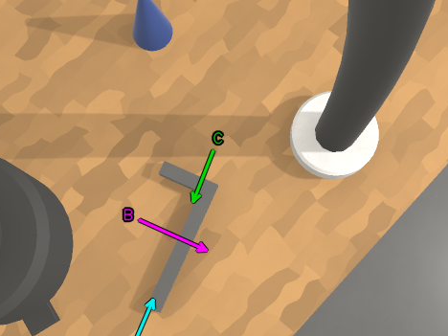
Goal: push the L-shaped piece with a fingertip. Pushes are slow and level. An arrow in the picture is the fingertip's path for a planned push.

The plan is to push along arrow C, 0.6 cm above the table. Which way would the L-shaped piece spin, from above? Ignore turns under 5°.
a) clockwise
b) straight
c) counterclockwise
b
